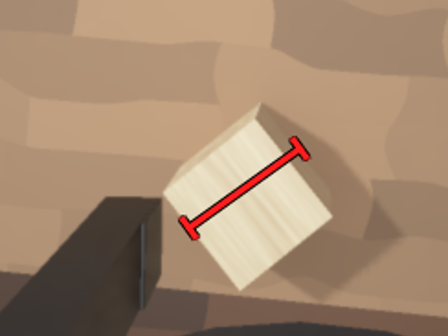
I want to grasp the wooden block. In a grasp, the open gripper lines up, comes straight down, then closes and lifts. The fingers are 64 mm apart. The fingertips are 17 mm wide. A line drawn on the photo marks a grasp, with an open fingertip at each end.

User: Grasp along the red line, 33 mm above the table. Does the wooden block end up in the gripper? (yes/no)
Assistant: yes
